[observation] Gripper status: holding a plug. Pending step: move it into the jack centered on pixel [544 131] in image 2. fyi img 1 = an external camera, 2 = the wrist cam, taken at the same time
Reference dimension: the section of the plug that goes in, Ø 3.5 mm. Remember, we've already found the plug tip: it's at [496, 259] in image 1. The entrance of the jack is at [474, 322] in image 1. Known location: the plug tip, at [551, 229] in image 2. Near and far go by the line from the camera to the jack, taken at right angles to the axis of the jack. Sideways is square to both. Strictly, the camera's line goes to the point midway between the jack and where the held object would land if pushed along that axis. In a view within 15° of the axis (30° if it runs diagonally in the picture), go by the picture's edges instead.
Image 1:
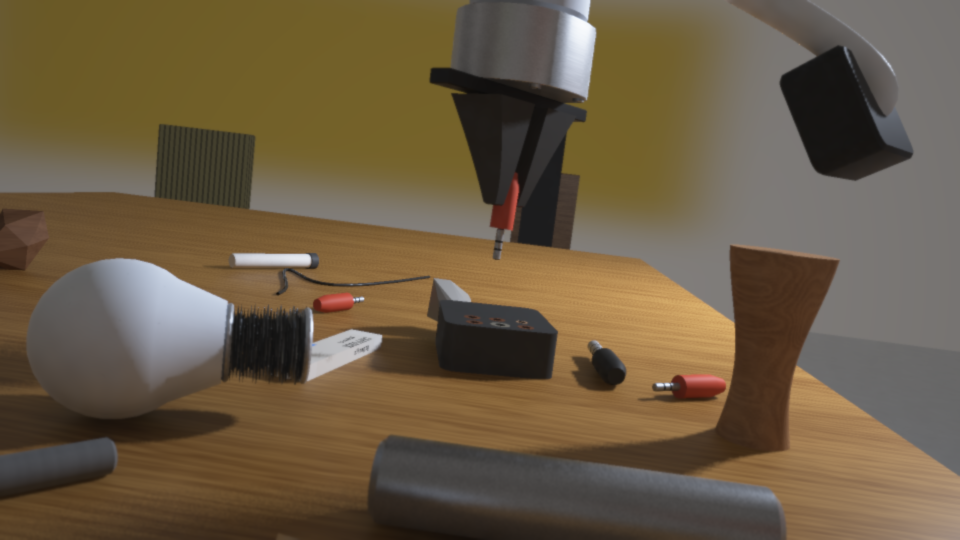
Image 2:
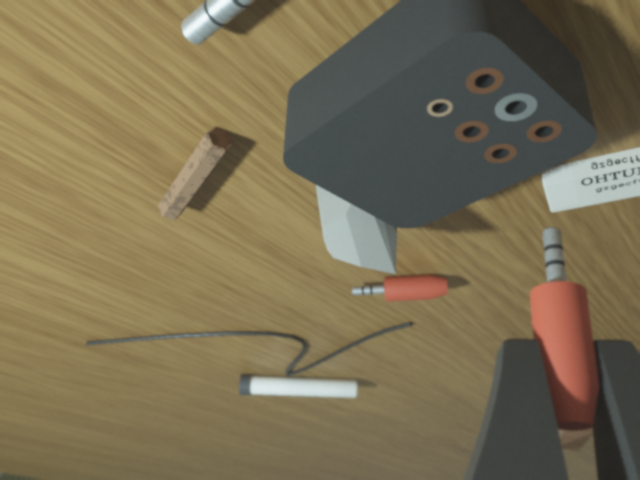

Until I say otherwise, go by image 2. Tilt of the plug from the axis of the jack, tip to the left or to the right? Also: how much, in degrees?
right, 3.1 degrees
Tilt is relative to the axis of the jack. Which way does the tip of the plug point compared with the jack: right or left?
Right
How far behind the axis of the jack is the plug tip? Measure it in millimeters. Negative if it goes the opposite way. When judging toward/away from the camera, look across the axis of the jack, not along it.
-6
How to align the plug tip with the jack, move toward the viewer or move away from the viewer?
away
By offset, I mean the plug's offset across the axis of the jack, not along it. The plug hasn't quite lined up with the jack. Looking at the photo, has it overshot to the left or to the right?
It has overshot to the left.
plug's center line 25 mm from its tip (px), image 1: [504, 204]
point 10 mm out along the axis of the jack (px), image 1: [477, 300]
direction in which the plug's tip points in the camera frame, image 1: [-0.15, 0.99, 0.07]
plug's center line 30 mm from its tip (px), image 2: [566, 374]
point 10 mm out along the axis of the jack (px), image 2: [550, 166]
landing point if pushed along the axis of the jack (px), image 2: [532, 118]
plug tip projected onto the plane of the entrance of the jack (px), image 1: [488, 323]
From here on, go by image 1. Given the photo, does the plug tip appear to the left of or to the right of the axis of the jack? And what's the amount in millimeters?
right, 6 mm
